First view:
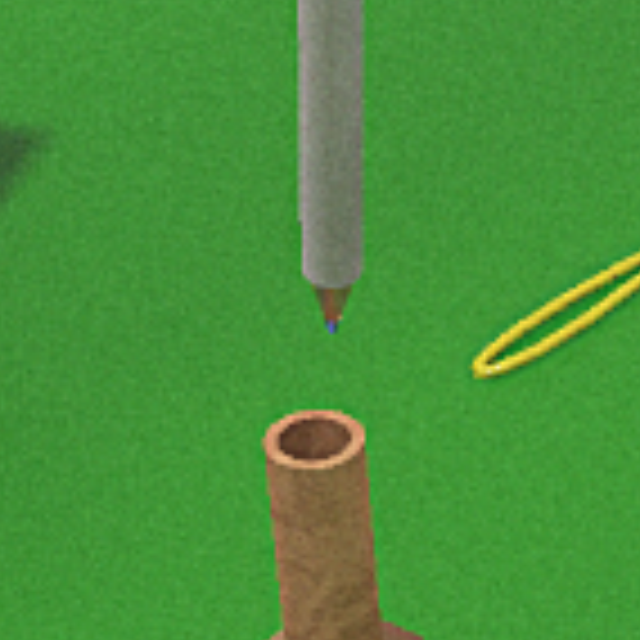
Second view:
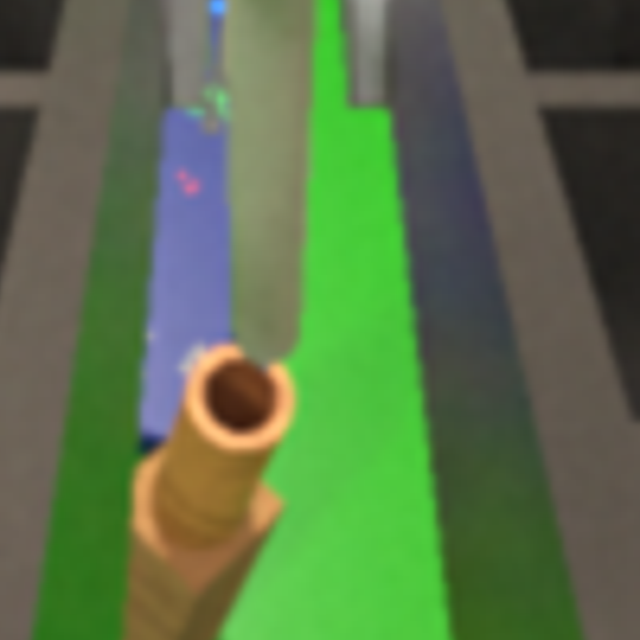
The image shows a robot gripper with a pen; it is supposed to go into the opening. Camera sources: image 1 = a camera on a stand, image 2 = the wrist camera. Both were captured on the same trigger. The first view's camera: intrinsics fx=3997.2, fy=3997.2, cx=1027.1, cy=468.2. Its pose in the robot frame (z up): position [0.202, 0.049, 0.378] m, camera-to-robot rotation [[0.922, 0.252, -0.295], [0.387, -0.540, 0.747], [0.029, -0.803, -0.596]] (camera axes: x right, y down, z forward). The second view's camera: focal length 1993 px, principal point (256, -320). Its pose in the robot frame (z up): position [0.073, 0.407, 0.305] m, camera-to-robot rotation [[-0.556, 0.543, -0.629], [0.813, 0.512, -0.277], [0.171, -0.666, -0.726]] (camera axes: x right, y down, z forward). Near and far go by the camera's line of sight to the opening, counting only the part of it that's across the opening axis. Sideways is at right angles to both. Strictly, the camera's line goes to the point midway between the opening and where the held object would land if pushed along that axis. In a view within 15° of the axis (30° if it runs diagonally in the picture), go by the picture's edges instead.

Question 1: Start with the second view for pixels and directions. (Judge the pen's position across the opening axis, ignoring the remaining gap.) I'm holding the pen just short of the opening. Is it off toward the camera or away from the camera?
It's off toward the camera.

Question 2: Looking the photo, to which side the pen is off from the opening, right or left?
Right

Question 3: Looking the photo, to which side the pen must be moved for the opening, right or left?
Left

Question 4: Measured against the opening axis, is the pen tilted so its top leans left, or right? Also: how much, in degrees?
8 degrees left

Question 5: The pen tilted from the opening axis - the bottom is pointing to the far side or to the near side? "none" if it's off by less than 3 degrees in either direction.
far side

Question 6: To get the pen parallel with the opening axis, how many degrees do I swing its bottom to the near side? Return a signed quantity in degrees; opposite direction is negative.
+7
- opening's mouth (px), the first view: (314, 439)
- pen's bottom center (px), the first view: (332, 331)
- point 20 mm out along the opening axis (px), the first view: (301, 304)
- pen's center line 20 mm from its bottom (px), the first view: (331, 209)
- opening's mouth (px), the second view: (240, 395)
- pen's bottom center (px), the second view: (266, 367)
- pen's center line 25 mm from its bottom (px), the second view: (267, 274)
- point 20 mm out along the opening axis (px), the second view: (271, 320)
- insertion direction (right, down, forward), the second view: [-0.17, 0.67, 0.73]
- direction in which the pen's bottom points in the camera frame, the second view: [0.00, 0.63, 0.78]
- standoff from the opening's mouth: 15.5 mm
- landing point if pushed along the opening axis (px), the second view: (242, 424)
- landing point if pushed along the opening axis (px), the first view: (341, 435)
